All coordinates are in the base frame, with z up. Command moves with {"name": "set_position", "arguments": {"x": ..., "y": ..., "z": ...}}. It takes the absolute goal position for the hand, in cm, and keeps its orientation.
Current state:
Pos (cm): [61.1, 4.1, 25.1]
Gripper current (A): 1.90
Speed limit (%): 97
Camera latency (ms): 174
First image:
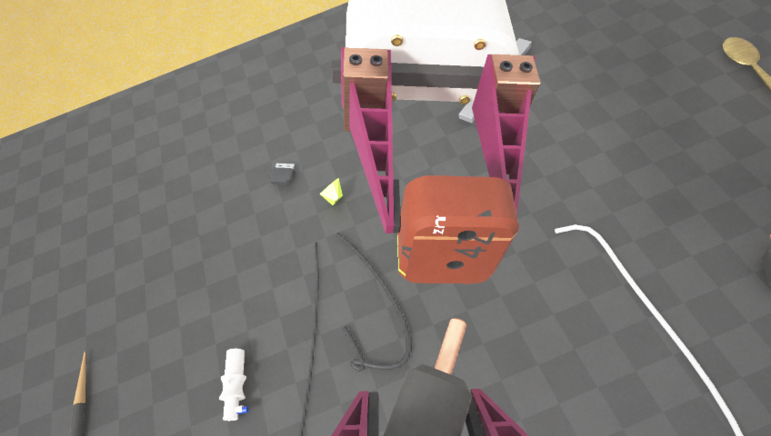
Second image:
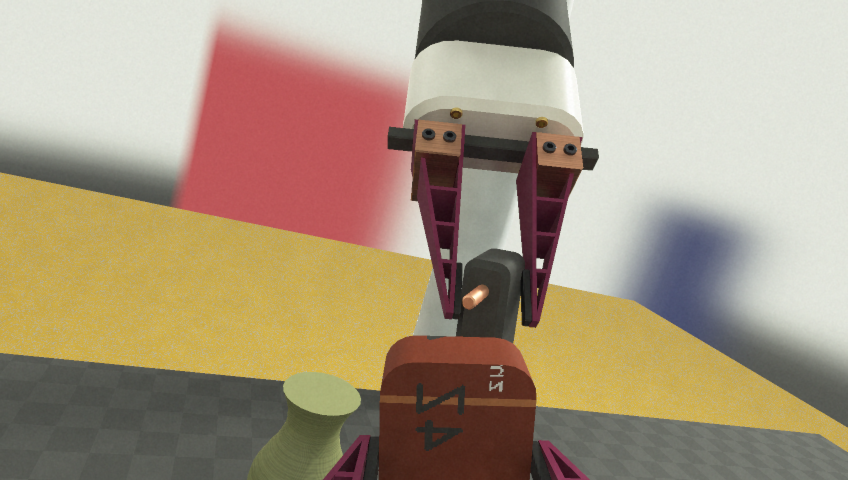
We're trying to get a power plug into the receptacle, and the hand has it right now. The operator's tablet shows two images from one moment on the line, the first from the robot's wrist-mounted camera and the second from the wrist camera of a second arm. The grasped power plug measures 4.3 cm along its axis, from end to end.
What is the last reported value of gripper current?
1.90 A

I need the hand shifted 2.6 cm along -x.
{"name": "set_position", "arguments": {"x": 58.5, "y": 4.1, "z": 25.1}}
